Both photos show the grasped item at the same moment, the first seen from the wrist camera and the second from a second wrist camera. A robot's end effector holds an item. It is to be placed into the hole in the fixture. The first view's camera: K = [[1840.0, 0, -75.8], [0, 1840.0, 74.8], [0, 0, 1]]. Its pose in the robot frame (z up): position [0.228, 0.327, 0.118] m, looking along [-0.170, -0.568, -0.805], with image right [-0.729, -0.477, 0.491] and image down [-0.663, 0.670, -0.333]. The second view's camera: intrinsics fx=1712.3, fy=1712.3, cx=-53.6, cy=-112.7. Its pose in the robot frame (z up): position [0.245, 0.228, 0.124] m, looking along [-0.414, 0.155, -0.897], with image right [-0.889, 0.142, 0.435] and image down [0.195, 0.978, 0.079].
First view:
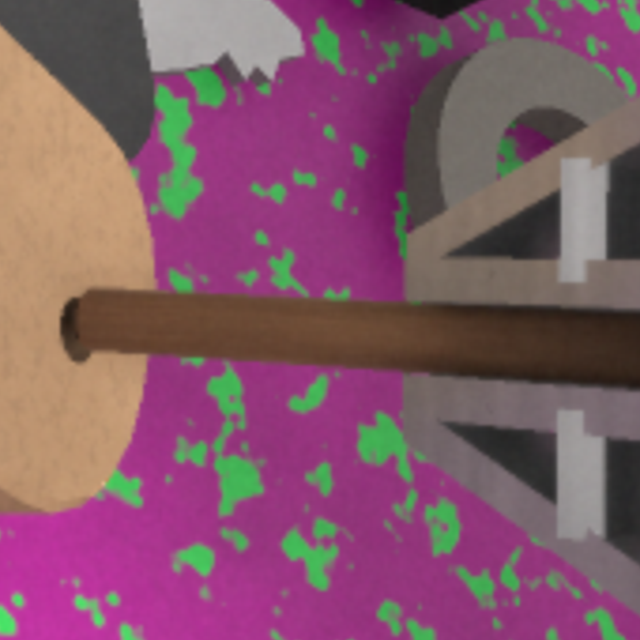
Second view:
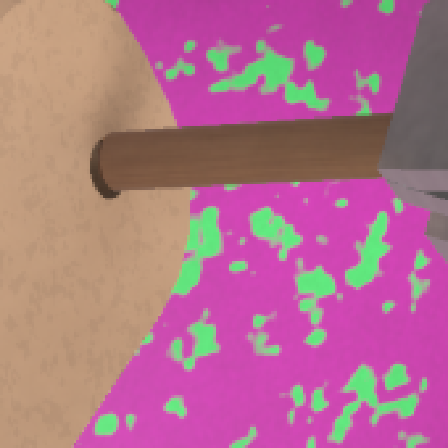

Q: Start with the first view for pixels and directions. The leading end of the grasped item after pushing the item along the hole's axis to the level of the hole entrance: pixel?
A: (78, 318)
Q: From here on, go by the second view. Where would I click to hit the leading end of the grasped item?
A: (107, 161)
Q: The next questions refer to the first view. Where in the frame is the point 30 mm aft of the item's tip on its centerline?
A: (570, 346)
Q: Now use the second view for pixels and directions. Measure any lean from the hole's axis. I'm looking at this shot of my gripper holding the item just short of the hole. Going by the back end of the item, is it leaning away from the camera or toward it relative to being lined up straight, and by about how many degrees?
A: Away from the camera, 7°
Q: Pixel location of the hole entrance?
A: (108, 168)
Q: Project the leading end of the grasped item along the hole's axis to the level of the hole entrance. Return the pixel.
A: (103, 162)
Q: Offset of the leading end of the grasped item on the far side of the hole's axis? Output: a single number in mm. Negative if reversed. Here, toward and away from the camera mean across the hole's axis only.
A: -0.6
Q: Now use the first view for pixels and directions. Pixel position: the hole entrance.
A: (78, 330)
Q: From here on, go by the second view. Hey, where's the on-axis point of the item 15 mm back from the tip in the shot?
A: (309, 149)
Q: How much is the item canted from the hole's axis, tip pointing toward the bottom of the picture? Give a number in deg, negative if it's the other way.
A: 1
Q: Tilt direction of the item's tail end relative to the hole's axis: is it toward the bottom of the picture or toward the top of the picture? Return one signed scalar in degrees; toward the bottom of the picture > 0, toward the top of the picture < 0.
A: -1
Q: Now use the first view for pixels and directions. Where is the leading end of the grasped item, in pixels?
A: (82, 318)
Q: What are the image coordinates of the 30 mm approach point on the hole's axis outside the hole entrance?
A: (551, 300)
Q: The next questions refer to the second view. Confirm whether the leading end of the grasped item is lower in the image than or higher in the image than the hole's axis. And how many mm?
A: Higher, 0.4 mm
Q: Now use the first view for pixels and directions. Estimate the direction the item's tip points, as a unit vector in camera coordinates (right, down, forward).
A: [-0.84, 0.02, 0.54]
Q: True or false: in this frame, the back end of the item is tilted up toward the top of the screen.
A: False
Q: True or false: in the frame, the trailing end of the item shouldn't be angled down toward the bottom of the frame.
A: True
